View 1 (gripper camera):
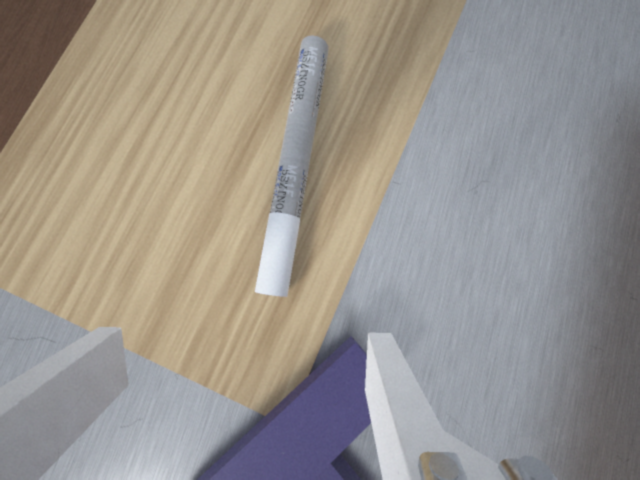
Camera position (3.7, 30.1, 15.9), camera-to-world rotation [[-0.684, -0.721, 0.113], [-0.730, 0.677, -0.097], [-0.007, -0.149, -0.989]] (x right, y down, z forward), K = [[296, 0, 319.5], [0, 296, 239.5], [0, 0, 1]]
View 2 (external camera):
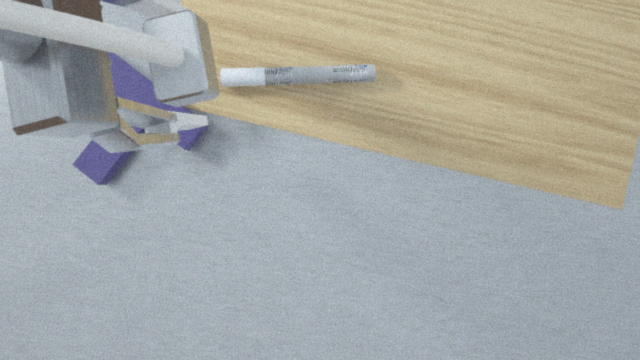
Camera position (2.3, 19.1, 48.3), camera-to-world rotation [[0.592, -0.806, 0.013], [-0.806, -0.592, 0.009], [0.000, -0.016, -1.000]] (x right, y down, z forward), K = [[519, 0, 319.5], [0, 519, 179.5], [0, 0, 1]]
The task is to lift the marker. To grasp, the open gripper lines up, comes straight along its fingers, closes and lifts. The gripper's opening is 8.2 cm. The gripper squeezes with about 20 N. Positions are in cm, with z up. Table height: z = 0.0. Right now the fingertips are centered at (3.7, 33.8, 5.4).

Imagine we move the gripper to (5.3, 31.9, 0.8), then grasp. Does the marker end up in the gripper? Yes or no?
Yes
